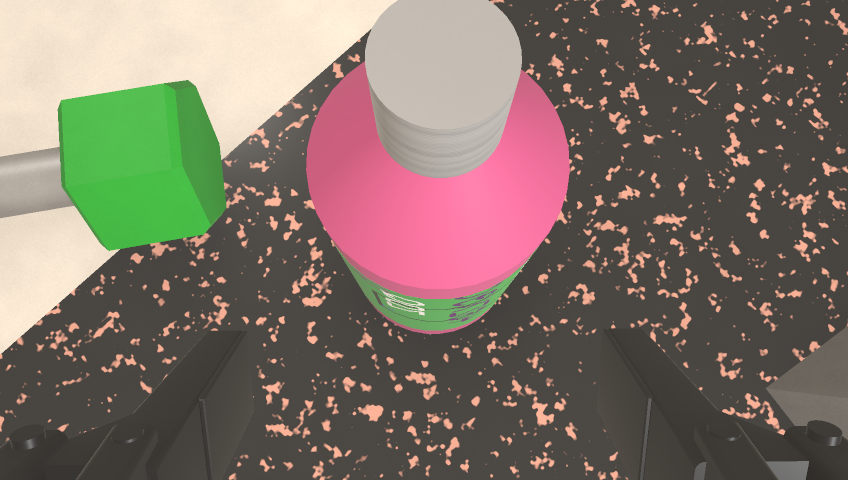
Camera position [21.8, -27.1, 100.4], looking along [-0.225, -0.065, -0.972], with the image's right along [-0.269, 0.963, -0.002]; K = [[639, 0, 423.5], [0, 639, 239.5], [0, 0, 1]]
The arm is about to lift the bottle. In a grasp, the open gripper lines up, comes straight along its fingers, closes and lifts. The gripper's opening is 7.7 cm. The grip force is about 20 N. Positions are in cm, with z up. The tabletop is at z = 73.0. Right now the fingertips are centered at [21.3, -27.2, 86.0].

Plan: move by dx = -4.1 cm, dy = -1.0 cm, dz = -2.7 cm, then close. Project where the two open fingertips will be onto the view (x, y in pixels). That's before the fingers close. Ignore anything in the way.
[290, 219] and [567, 217]

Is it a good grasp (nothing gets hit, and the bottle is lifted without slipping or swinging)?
Yes.
